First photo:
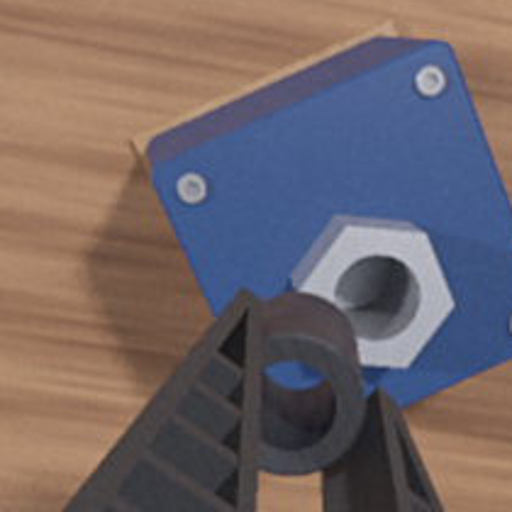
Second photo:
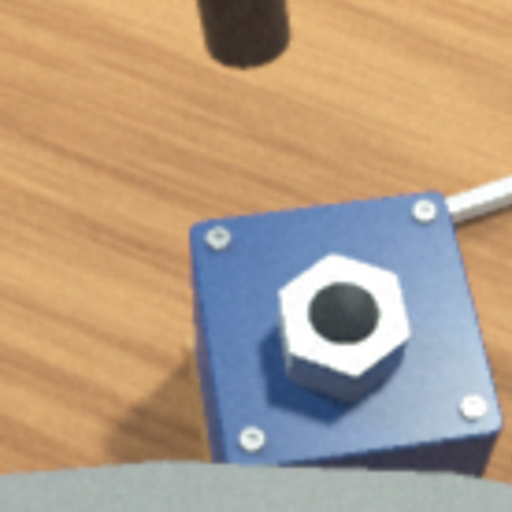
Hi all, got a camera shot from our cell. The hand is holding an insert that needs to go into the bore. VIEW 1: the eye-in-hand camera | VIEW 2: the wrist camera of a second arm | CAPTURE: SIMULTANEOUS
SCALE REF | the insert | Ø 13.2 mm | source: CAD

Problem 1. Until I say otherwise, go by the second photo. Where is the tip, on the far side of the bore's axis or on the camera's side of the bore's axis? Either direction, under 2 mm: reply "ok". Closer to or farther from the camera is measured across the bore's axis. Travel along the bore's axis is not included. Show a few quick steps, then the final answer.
The second photo: tip at [247, 37], bore at [344, 313]
The first photo: tip at [297, 352], bore at [377, 298]
Let g be the gap along the axis, d the offset away from the second photo's camera, and s the offset to the right in the second photo
s ≈ -18.8 mm
In the second photo it looks 39.2 mm out along the axis: 0.48 g + 0.88 d + 0.06 s = 39.2
In the first photo it looks -1.4 mm out along the axis: 0.27 g - 0.82 d + 0.5 s = -1.4
Solving: g = 63.5 mm, d = 11.2 mm
Answer: Far side

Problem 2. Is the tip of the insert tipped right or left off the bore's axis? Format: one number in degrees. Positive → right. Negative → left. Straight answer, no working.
8
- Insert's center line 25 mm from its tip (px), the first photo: [291, 402]
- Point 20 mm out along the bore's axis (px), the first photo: [402, 326]
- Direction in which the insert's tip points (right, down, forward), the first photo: [0.03, -0.23, 0.97]
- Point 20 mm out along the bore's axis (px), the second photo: [351, 257]
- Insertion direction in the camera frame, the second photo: [0.02, 0.53, 0.85]
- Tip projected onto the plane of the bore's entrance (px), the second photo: [246, 253]
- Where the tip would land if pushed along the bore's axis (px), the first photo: [246, 252]
